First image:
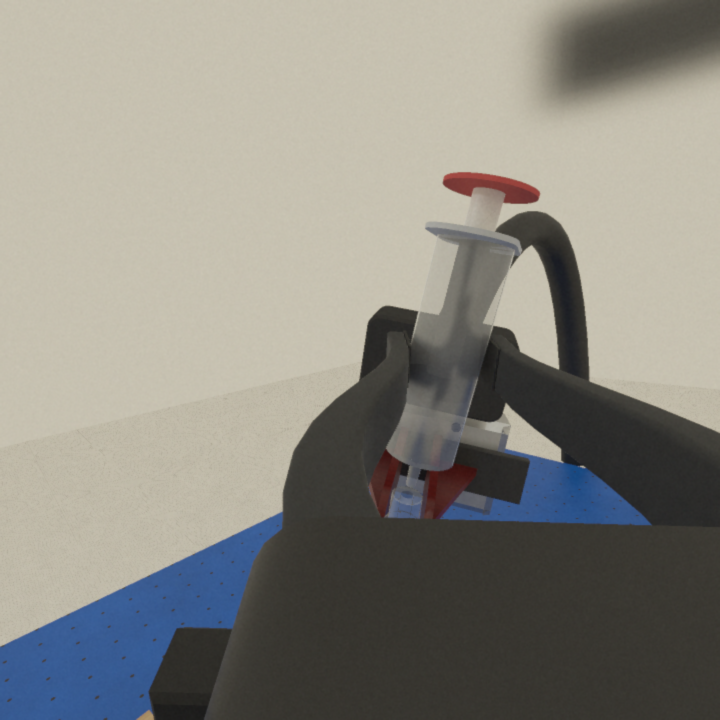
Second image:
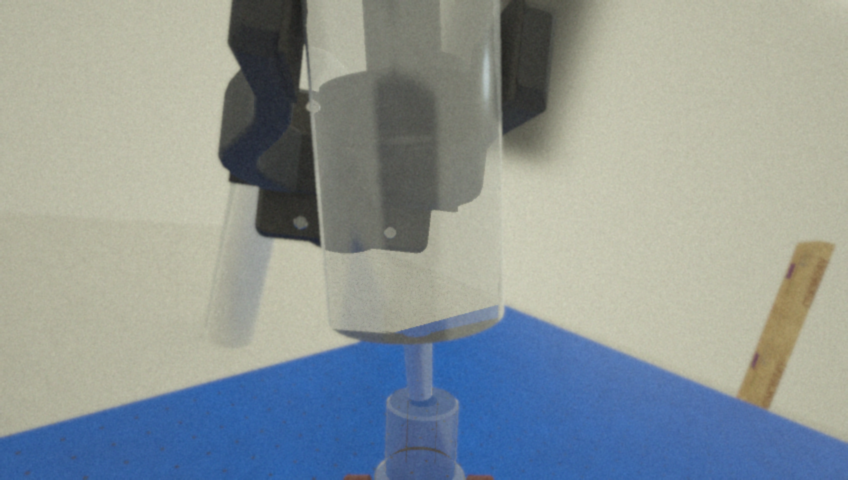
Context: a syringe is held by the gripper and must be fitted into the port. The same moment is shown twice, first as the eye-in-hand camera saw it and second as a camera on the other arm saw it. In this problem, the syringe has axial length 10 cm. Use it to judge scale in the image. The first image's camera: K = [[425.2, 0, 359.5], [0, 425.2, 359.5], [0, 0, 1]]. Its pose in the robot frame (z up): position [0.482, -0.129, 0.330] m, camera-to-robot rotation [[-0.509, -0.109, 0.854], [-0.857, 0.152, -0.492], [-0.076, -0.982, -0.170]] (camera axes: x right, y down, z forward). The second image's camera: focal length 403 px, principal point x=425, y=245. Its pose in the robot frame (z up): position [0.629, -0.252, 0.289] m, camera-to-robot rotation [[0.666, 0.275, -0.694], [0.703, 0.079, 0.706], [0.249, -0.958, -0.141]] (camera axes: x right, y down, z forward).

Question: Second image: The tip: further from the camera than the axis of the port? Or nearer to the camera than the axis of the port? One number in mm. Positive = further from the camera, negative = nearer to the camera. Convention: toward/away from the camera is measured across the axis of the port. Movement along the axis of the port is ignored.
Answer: -2.9

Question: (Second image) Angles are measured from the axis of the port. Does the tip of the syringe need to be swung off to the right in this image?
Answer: No.

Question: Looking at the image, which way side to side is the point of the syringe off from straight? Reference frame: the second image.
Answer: Right

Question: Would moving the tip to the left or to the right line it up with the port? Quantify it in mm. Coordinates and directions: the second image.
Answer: right, 0.4 mm

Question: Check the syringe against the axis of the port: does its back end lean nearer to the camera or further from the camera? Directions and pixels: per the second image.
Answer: nearer
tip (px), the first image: x=410, y=485
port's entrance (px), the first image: x=407, y=494
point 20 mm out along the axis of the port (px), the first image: x=416, y=442
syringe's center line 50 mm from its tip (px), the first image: x=447, y=347
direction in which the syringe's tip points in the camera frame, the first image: [-0.21, 0.95, 0.22]
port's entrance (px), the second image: x=422, y=400
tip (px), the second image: x=420, y=394
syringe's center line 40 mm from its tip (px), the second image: x=405, y=99
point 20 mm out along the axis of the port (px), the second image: x=427, y=266
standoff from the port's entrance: 2.1 mm
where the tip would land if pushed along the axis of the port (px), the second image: x=419, y=409
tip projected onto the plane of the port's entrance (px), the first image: x=409, y=490
